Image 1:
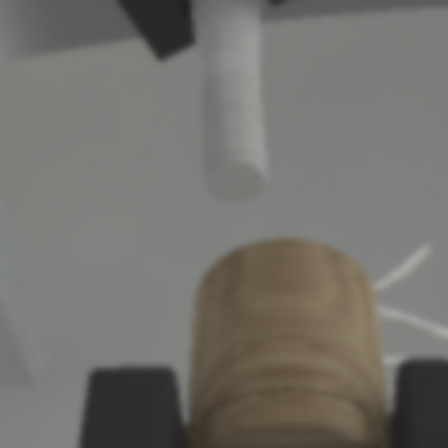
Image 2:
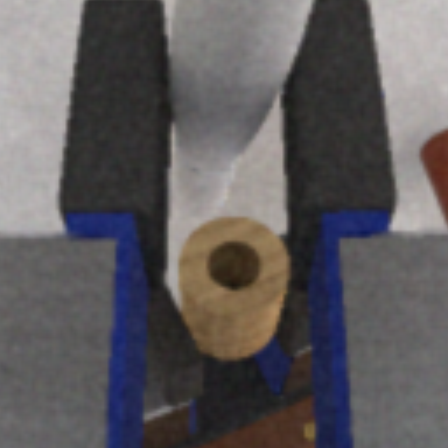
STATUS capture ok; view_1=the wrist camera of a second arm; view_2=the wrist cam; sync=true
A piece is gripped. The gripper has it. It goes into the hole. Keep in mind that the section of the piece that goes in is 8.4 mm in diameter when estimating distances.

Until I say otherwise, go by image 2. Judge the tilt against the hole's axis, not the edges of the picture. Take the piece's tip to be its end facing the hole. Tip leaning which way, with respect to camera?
Away from the camera.
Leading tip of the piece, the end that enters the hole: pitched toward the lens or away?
Away
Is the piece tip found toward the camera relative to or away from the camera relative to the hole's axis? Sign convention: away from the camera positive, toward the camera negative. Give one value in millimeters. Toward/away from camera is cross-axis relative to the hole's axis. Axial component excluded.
-0.5
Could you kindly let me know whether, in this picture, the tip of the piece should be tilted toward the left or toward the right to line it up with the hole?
The tip should be tilted toward the right.
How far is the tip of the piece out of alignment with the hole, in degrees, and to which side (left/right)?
4.1 degrees, left
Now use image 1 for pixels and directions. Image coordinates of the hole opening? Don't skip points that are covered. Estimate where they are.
(284, 308)
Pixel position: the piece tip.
(235, 182)
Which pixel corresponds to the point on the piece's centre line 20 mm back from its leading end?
(229, 78)
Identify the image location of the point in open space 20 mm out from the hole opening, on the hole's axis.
(281, 196)
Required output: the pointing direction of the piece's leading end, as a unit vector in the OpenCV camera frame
[0.06, 0.91, -0.41]
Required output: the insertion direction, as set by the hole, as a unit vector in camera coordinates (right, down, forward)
[0.01, 0.79, -0.62]
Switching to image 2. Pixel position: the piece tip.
(198, 190)
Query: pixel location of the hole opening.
(234, 265)
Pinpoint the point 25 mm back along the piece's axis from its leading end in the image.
(211, 134)
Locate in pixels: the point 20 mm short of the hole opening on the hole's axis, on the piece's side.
(239, 211)
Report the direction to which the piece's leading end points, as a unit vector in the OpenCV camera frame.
[-0.08, 0.40, 0.91]
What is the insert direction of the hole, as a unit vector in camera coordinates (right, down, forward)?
[-0.03, 0.61, 0.80]
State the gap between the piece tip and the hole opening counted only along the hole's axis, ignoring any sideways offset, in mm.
26.8
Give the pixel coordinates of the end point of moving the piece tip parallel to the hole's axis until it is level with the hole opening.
(197, 265)
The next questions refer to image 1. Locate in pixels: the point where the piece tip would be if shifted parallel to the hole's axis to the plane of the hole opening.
(230, 327)
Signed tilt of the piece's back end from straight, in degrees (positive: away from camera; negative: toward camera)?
-13.7°
